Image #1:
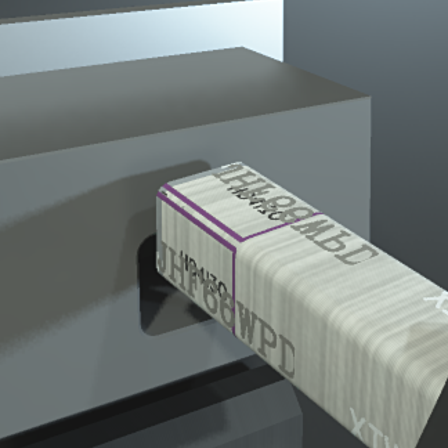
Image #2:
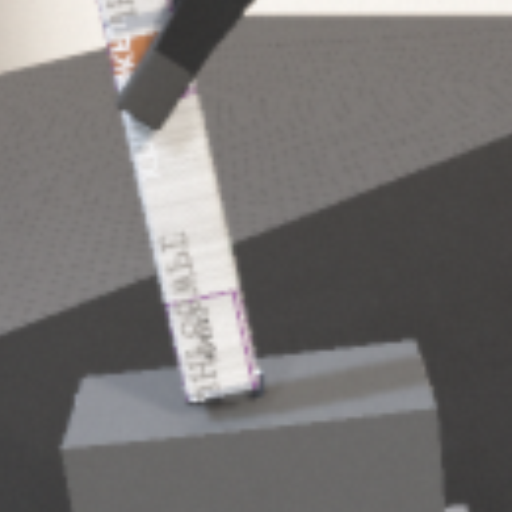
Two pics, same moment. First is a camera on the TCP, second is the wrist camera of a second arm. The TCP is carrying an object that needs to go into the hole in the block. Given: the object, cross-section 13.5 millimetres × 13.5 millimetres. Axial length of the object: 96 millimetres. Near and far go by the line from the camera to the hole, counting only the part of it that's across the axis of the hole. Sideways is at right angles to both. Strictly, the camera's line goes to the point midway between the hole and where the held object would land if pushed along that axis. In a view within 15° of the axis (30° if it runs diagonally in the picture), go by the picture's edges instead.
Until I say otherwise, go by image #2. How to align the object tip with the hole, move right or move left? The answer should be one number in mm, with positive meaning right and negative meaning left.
0.5
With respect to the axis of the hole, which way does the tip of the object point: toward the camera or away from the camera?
Toward
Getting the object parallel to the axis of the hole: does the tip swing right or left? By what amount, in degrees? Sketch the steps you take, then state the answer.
Tip at (223, 385)
50 mm back along its center line: (164, 119)
If it were straight, that would be at (187, 119)
The difference has a component of 23.7 px left
At about 5.65 px/mm, that's 23.7 / 5.65 = 4.2 mm
Its rear end leans asin(4.2 / 50) = 5° that way, so its tip points right
Answer: Left, 5 deg
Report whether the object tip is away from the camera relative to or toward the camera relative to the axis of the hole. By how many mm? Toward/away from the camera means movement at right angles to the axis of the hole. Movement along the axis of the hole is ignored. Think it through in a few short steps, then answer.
Image #2: tip at (223, 385), hole at (226, 387)
Image #1: tip at (203, 218), hole at (192, 277)
Let g be the gap along the axis, d the offset away from image #2's camera, and s the offset to the right in image #2
s ≈ -0.5 mm
In image #2 it looks 0.4 mm out along the axis: 0.94 g + 0.35 d = 0.4
In image #1 it looks -6.7 mm across the axis (down is positive): 0.63 d + 0.77 s = -6.7
Solving: g = 4.2 mm, d = -10.0 mm
Answer: Toward, 10.0 mm
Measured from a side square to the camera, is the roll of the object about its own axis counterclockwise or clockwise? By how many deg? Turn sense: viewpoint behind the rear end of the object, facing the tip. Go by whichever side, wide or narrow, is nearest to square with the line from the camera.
Clockwise, 3 deg
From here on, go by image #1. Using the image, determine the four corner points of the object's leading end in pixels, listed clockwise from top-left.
(155, 185), (247, 159), (246, 248), (157, 279)
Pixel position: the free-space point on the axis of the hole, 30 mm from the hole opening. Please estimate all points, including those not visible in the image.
(304, 365)
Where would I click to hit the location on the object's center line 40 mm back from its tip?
(397, 358)
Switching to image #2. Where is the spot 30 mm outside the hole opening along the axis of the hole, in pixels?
(206, 236)
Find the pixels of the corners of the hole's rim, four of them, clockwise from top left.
(190, 378), (263, 370), (264, 397), (187, 405)
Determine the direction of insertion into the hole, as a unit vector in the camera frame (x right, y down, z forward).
[0.13, 0.96, 0.24]
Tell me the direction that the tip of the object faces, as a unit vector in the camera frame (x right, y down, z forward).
[0.22, 0.97, 0.12]
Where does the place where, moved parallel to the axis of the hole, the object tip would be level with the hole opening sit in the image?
(226, 406)
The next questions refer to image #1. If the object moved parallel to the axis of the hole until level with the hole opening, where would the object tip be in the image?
(189, 209)
